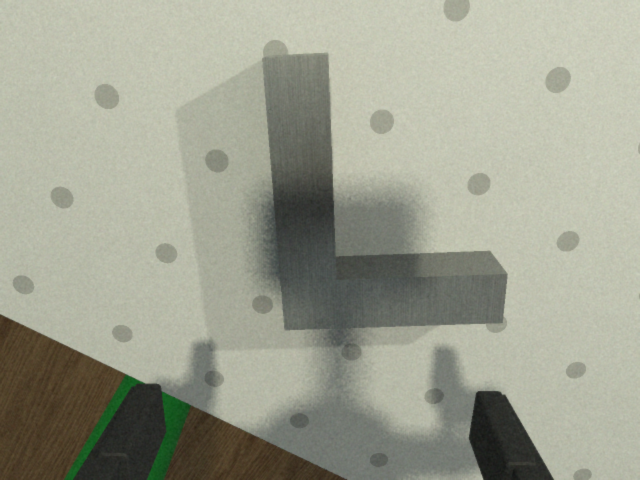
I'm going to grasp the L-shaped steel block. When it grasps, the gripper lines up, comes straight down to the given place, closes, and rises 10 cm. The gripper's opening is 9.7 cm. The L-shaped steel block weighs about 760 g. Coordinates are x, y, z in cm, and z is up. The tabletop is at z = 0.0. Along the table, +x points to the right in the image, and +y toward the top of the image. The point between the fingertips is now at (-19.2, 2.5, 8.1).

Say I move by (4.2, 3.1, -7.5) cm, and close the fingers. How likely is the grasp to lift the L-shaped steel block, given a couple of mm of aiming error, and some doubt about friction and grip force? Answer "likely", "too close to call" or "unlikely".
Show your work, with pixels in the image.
Open fingertips: (304, 232) and (530, 236)
Their height above the table: 0.6 cm
Way in: a finger hits the L-shaped steel block at (283, 266).
Answer: unlikely

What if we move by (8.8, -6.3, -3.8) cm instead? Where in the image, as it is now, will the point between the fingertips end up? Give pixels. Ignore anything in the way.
(523, 470)

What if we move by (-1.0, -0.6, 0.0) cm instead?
(286, 427)

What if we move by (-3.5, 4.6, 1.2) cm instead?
(184, 302)
